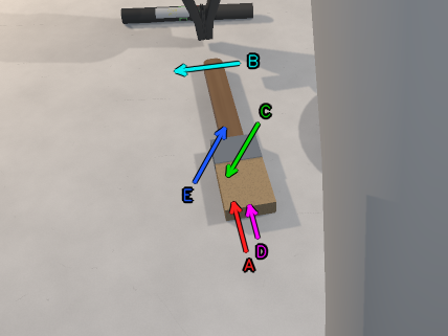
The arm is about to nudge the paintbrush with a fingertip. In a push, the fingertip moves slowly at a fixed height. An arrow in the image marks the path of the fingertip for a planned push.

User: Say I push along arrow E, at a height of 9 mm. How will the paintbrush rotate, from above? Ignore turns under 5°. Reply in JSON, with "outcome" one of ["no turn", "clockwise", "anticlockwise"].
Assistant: {"outcome": "no turn"}
